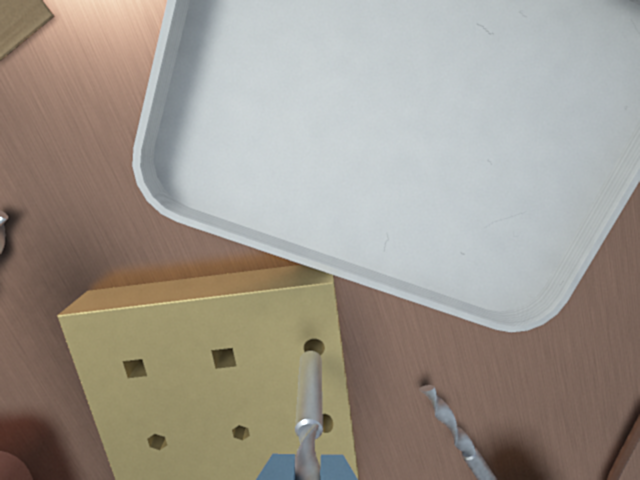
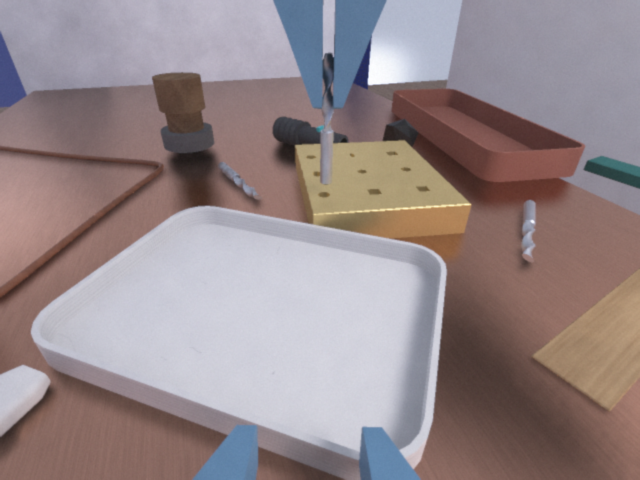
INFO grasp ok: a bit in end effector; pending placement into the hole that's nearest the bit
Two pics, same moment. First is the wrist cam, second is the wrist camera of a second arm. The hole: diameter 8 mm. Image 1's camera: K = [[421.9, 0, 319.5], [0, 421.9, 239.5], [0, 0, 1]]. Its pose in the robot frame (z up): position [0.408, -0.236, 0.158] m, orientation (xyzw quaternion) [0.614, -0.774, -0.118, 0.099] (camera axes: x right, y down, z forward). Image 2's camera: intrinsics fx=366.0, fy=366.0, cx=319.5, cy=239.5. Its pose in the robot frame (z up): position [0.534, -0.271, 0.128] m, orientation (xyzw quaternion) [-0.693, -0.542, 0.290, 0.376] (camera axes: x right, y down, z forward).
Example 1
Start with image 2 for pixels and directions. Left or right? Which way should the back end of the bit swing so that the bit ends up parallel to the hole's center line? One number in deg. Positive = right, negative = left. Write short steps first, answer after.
Leading end at (326, 183)
50 mm back along its center line: (327, 100)
If it were straight, that would be at (327, 101)
The difference has a component of 0.3 px right
At about 1.77 px/mm, that's 0.3 / 1.77 = 0.2 mm
Its back end leans asin(0.2 / 50) = 0° that way
So: 0

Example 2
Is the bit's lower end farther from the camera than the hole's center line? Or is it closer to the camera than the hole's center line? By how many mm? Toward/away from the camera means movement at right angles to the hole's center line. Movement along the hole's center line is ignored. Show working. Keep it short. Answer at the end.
Image 2: leading end at (326, 183), hole at (324, 194)
Image 1: leading end at (310, 359), hole at (314, 347)
Let g be the gap along the axis, d the offset away from image 2's camera, and s the offset to the right in image 2
s ≈ 1.2 mm
In image 2 it looks 7.4 mm out along the axis: 0.9 g + 0.44 d = 7.4
In image 1 it looks 3.8 mm out along the axis: 0.53 g + 0.85 d - 0.02 s = 3.8
Solving: g = 8.7 mm, d = -0.9 mm
So: Closer, 0.9 mm

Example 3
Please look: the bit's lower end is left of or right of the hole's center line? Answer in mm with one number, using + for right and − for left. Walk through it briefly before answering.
Leading end at (326, 183), hole at (324, 194)
Gap along the axis ≈ 8.7 mm
Pushed straight in, it lands at (325, 195)
Its miss has a component of 1.8 px right
Scale that way ≈ 1.53 px/mm
Offset = 1.8 / 1.53 = 1.2 mm
So: +1.2

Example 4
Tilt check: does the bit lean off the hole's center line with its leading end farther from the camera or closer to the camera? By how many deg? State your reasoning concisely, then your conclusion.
If it were straight, the bit would be seen about 66° from end-on
It's seen about 68° from end-on
Its back end leans 68 - 66 = 2° farther from the camera, so its leading end points closer to the camera
So: Closer, 2 deg

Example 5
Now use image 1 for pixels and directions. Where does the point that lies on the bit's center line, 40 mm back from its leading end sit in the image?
(308, 452)

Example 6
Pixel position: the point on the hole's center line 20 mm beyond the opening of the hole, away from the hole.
(313, 381)

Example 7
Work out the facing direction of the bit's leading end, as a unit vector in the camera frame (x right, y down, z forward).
[0.00, -0.34, 0.94]

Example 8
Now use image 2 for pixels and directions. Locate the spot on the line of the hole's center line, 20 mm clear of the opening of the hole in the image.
(324, 165)

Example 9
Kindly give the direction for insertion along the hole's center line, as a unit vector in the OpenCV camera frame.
[-0.01, 0.84, 0.55]

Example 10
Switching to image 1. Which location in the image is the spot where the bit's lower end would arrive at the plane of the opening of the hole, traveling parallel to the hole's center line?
(311, 345)
